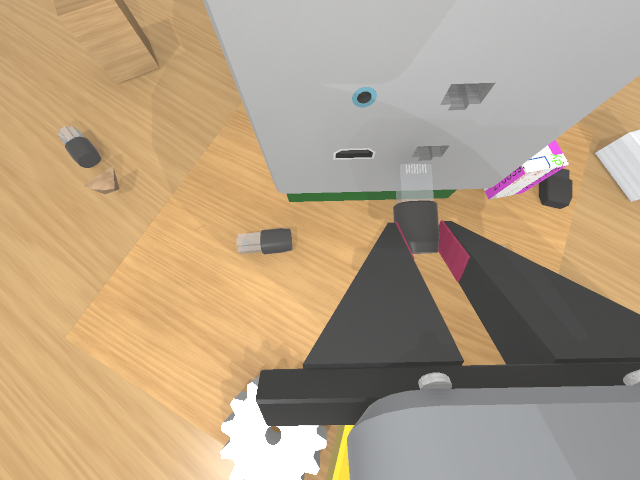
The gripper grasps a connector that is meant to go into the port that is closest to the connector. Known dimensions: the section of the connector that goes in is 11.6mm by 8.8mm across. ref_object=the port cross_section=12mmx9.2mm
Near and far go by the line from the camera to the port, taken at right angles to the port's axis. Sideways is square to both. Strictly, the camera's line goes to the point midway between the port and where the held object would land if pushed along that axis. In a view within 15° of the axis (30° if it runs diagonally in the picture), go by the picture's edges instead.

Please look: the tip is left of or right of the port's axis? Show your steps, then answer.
Tip at (412, 166), port at (429, 151)
Gap along the axis ≈ 5.3 mm
Pushed straight in, it lands at (410, 154)
Its miss has a component of 19.3 px left
Scale that way ≈ 2.85 px/mm
Offset = 19.3 / 2.85 = 6.8 mm
=> Left
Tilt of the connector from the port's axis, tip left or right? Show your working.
Tip at (412, 166)
30 mm back along its center line: (416, 244)
If it were straight, that would be at (423, 241)
The difference has a component of 7.5 px left
At about 2.98 px/mm, that's 7.5 / 2.98 = 2.5 mm
Its rear end leans asin(2.5 / 30) = 5° that way, so its tip points right
=> Right
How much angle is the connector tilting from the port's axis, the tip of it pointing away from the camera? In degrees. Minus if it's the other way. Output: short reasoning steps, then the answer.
If it were straight, the connector would be seen about 59° from end-on
It's seen about 69° from end-on
Its rear end leans 69 - 59 = 10° farther from the camera, so its tip points closer to the camera
=> -10
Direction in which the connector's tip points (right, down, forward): [-0.01, -0.99, 0.11]
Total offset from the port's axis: 6.9 mm
